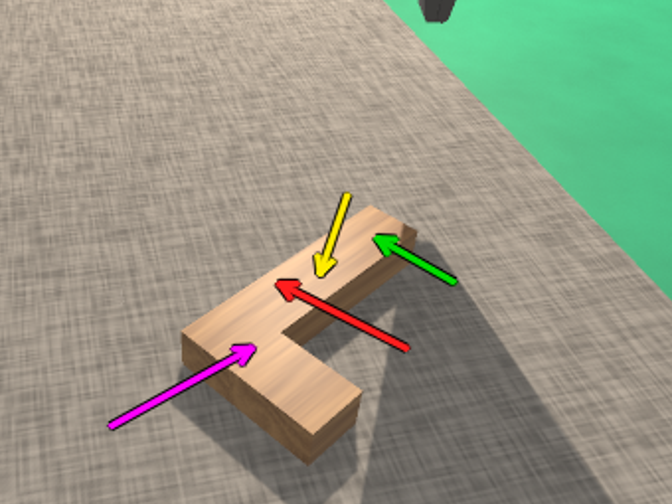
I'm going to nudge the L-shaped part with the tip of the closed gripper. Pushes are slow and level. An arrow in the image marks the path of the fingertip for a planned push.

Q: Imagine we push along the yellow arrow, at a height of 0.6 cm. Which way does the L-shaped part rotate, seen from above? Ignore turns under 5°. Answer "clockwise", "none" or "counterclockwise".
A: clockwise
